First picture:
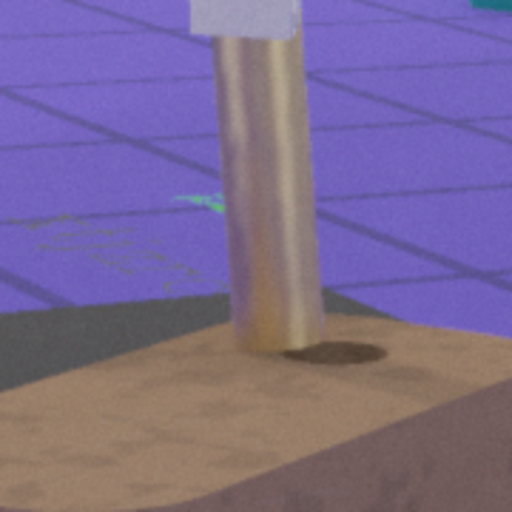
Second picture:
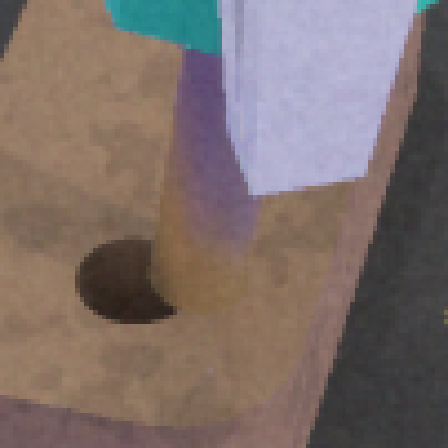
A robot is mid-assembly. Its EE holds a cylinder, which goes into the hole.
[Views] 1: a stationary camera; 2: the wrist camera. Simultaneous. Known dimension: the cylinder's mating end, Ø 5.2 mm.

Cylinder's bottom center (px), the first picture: (279, 341)
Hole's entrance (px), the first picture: (334, 352)
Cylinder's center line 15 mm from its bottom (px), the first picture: (260, 84)
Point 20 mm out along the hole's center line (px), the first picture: (343, 8)
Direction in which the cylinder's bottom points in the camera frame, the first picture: [0.05, 0.99, 0.14]
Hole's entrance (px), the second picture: (134, 280)
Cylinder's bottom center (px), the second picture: (198, 277)
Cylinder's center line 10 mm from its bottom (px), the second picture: (222, 137)
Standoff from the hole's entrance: 0.4 mm
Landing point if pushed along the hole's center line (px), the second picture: (198, 282)
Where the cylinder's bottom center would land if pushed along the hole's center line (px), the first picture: (279, 348)
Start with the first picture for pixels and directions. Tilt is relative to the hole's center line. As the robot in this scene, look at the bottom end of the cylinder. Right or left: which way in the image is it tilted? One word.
right
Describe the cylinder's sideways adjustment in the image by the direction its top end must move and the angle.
Right, 5.5°
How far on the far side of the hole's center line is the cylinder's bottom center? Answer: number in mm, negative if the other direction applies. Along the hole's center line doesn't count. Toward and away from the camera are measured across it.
1.1
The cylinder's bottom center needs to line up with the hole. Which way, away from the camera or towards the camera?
Towards
